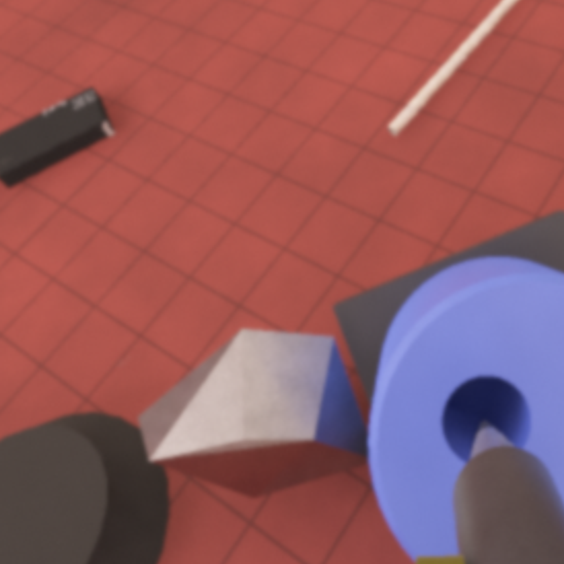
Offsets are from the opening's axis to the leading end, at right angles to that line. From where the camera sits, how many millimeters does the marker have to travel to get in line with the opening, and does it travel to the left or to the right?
2.4 mm, to the right
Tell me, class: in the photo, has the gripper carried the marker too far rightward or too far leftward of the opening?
It has carried it too far leftward.
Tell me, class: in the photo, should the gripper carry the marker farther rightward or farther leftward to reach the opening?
It should carry it farther rightward.
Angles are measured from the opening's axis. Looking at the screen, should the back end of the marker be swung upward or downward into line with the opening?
upward
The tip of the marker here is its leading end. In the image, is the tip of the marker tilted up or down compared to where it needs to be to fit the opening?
up
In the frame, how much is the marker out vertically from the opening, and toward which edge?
4.8 mm, toward the top edge
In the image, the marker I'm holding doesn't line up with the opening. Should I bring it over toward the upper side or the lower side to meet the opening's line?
lower
